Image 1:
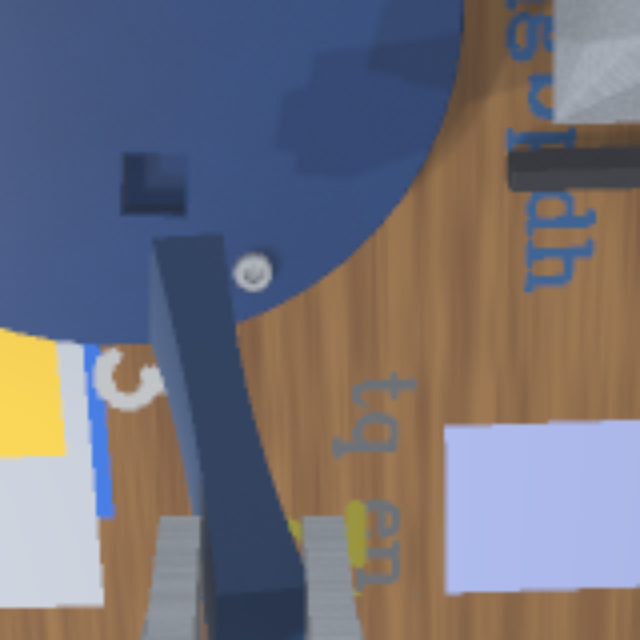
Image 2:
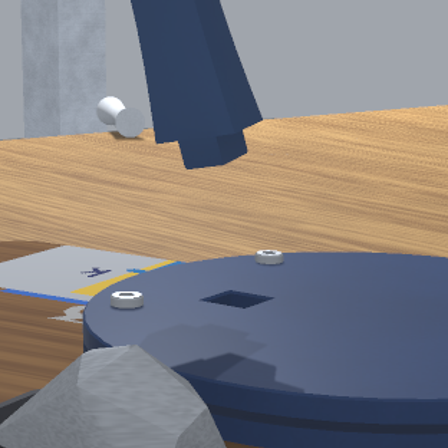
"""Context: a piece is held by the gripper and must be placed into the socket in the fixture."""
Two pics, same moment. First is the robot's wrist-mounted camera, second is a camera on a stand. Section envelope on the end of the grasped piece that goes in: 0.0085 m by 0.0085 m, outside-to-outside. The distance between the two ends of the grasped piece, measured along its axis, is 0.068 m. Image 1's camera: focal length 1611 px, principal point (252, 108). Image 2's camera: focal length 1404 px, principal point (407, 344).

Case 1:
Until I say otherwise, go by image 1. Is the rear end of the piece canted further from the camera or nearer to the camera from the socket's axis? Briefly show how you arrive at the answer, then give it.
Leading end at (181, 264)
50 mm back along its center line: (234, 522)
If it were straight, that would be at (162, 450)
The difference has a component of 71.3 px further from the camera
At about 7.77 px/mm, that's 71.3 / 7.77 = 9.2 mm
Its rear end leans asin(9.2 / 50) = 11° that way, so its leading end points nearer to the camera
Answer: further

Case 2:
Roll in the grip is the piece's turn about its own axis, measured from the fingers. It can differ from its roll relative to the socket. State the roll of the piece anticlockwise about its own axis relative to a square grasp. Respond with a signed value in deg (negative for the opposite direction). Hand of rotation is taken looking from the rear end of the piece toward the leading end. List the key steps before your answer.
Across its leading end, its midline runs from (152, 266) to (209, 262)
Square in the fingers, that would run from (152, 267) to (209, 262)
So it's rolled about 2° clockwise
Answer: -2

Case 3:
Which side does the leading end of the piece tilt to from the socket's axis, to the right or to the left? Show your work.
Leading end at (181, 264)
50 mm back along its center line: (234, 522)
If it were straight, that would be at (162, 450)
The difference has a component of 83.0 px to the right
At about 8.9 px/mm, that's 83.0 / 8.9 = 9.3 mm
Its rear end leans asin(9.3 / 50) = 11° that way, so its leading end points to the left
Answer: left

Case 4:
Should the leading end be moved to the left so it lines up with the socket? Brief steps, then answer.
Leading end at (181, 264), socket at (155, 185)
Gap along the axis ≈ 26.9 mm
Pushed straight in, it lands at (188, 193)
Its miss has a component of 34.3 px to the right
Scale that way ≈ 6.42 px/mm
Offset = 34.3 / 6.42 = 5.3 mm
Answer: yes

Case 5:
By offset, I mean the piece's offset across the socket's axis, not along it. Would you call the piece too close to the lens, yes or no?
No

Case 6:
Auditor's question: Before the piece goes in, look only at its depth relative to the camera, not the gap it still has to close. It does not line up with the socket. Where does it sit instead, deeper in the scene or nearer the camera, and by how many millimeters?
Deeper in the scene, 0.7 mm

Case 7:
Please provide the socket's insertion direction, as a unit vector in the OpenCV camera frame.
[0.00, -0.32, 0.95]

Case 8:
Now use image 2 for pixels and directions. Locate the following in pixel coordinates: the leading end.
(217, 161)

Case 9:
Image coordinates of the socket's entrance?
(237, 299)

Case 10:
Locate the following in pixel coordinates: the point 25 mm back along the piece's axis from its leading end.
(181, 26)

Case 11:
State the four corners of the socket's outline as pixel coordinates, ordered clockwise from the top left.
(201, 300), (230, 290), (272, 298), (244, 307)

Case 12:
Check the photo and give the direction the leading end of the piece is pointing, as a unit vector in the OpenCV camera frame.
[0.21, 0.93, 0.31]

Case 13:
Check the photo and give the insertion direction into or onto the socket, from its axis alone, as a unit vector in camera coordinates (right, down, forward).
[-0.05, 0.96, 0.27]

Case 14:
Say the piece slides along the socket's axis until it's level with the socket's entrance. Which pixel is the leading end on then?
(215, 303)

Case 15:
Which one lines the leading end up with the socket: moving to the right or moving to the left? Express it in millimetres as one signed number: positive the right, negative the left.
4.0

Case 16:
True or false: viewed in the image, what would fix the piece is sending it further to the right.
True
